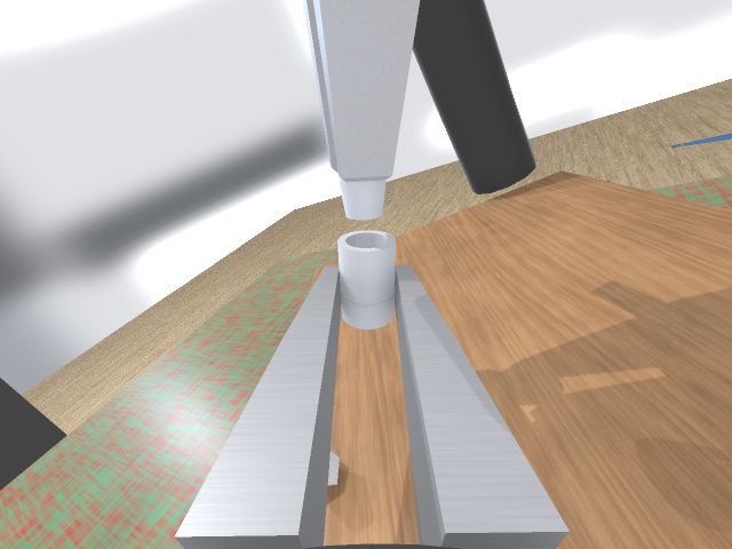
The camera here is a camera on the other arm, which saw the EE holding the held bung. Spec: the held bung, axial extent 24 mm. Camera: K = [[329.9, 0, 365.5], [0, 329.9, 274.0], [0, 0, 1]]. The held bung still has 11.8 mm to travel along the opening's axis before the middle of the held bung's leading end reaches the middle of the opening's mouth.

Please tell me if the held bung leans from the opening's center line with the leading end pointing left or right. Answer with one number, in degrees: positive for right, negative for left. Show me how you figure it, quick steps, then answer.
Leading end at [364, 215]
10 mm back along its center line: [363, 190]
If it were straight, that would be at [363, 191]
The difference has a component of 0.7 px left
At about 2.48 px/mm, that's 0.7 / 2.48 = 0.3 mm
Its back end leans asin(0.3 / 10) = 2° that way, so its leading end points right
Answer: 2

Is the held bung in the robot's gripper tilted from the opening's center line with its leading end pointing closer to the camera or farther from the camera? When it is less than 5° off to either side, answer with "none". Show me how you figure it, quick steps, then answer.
If it were straight, the held bung would be seen about 73° from end-on
It's seen about 75° from end-on
Its back end leans 75 - 73 = 2° farther from the camera, so its leading end points closer to the camera
Answer: none

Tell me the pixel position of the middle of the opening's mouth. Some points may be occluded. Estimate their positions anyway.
[366, 240]

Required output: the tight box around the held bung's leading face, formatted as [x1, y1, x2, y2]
[346, 210, 381, 220]

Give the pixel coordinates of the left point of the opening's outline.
[345, 240]

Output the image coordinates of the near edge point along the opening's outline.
[366, 248]

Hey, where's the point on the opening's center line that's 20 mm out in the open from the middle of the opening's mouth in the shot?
[365, 194]

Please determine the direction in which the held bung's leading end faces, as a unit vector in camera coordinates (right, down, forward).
[0.04, 0.91, 0.42]

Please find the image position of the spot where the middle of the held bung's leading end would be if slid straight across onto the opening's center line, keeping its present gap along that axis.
[366, 213]

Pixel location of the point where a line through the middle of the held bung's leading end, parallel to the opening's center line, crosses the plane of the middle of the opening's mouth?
[364, 241]

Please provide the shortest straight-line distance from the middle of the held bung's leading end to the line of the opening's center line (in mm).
2.1 mm
